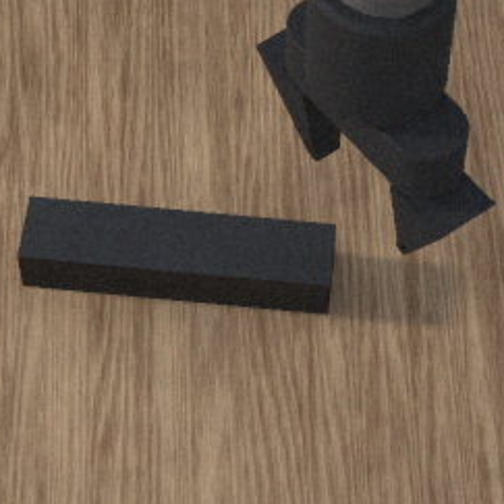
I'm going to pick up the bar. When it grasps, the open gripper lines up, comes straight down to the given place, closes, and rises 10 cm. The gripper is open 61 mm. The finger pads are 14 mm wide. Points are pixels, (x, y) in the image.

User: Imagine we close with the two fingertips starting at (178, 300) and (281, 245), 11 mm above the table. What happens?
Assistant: A finger hits the bar on the way in.
